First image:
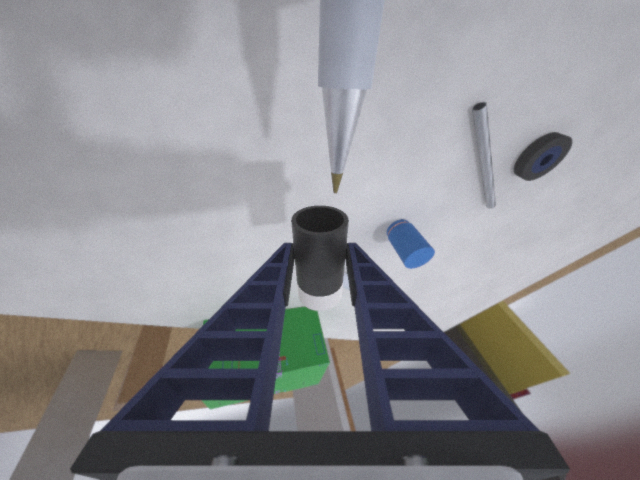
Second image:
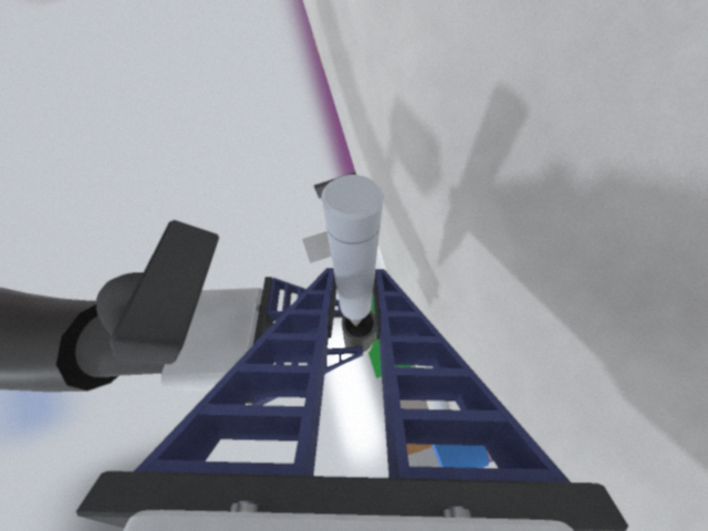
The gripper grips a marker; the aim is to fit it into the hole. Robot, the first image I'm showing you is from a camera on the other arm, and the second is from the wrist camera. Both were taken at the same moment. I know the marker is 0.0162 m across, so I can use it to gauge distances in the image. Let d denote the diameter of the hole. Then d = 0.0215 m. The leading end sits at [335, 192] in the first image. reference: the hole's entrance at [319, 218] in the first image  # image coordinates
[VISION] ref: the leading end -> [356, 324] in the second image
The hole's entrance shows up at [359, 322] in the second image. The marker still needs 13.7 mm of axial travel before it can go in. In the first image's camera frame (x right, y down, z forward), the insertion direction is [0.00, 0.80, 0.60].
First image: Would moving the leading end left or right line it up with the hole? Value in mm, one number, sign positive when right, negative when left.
-6.3
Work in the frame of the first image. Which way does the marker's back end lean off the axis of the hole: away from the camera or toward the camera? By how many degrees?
toward, 1°
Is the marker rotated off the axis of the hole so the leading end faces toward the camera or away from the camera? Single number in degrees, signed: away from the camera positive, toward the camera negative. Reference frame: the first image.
1
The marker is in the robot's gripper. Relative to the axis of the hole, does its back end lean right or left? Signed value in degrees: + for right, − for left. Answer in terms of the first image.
2
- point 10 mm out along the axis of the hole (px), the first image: [319, 198]
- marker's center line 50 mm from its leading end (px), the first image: [350, 15]
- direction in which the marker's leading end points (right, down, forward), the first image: [-0.04, 0.79, 0.61]
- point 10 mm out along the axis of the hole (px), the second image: [359, 317]
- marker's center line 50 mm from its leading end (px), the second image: [355, 293]
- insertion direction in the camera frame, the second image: [0.00, 0.54, 0.84]
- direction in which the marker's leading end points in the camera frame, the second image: [0.02, 0.51, 0.86]
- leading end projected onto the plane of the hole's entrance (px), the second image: [355, 331]
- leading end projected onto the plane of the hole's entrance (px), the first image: [334, 221]
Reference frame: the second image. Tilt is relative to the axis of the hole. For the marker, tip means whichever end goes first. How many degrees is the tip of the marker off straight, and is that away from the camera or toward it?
2°, away from the camera
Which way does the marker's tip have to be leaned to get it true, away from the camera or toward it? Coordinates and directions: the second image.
Toward
